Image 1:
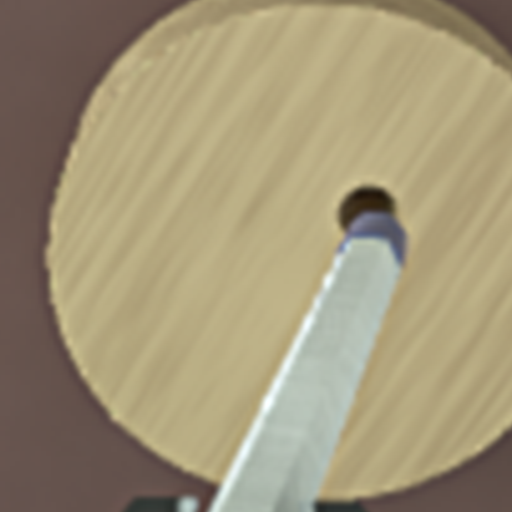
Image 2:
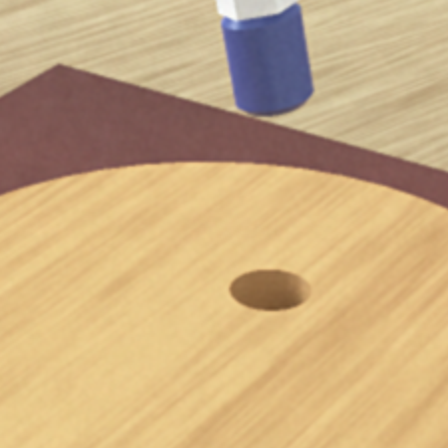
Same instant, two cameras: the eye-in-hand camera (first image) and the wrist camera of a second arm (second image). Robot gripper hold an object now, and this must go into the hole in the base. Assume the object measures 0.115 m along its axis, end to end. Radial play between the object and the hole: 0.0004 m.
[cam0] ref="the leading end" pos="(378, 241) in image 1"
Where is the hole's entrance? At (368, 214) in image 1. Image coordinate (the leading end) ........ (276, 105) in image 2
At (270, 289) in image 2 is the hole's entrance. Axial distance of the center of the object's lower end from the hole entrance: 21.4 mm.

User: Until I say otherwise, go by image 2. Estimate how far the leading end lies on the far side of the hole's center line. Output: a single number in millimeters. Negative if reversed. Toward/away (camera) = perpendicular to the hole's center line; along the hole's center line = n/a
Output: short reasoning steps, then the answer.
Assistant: Image 2: leading end at (276, 105), hole at (270, 289)
Image 1: leading end at (378, 241), hole at (368, 214)
Let g be the gap along the axis, d the offset away from image 2's camera, and s the offset to the right in image 2
s ≈ -0.1 mm
In image 2 it looks 20.8 mm out along the axis: 0.86 g + 0.51 d = 20.8
In image 1 it looks 3.9 mm out along the axis: 0.38 g - 0.91 d + 0.17 s = 3.9
Solving: g = 21.4 mm, d = 4.6 mm
Final answer: 4.6
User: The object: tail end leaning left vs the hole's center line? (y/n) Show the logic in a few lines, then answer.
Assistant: Leading end at (276, 105)
10 mm back along its center line: (261, 19)
If it were straight, that would be at (279, 20)
The difference has a component of 17.9 px left
At about 9.15 px/mm, that's 17.9 / 9.15 = 2.0 mm
Its tail end leans asin(2.0 / 10) = 12° that way, so its leading end points right
Final answer: Yes
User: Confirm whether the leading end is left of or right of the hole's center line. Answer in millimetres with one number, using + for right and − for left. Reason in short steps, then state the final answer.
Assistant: Leading end at (276, 105), hole at (270, 289)
Gap along the axis ≈ 21.4 mm
Pushed straight in, it lands at (270, 270)
Its miss has a component of 0.9 px left
Scale that way ≈ 8.42 px/mm
Offset = 0.9 / 8.42 = 0.1 mm
Final answer: -0.1
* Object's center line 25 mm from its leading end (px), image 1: (353, 299)
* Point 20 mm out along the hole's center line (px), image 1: (377, 266)
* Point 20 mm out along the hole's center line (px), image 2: (276, 135)
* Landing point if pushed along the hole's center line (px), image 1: (369, 186)
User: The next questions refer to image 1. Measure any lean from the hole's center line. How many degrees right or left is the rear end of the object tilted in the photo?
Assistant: 10° left.
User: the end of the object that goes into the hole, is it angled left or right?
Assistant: right
